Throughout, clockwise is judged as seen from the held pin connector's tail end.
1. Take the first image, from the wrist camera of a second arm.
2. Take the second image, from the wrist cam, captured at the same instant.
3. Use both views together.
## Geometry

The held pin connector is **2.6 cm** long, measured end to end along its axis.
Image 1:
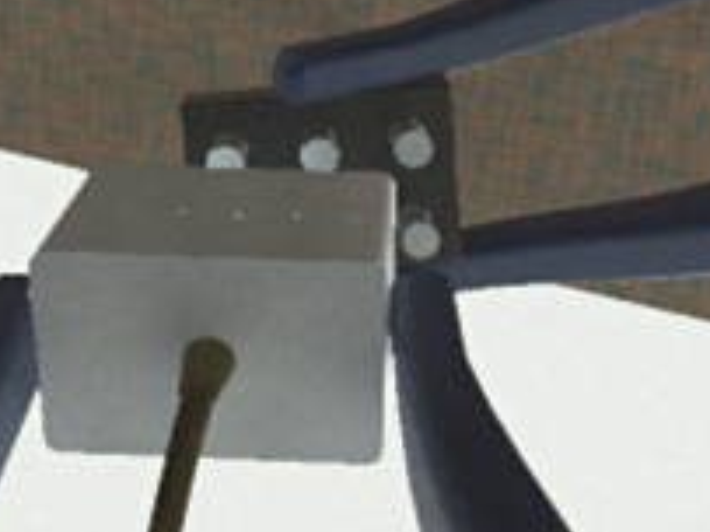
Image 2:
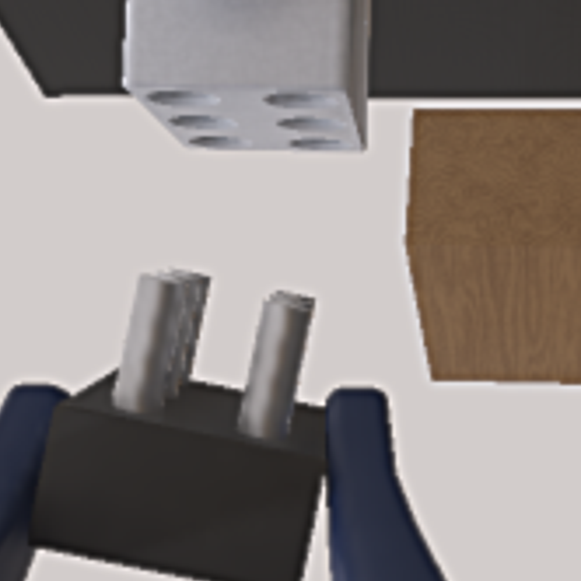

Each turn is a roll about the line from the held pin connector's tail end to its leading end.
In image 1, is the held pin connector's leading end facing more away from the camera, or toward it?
Toward
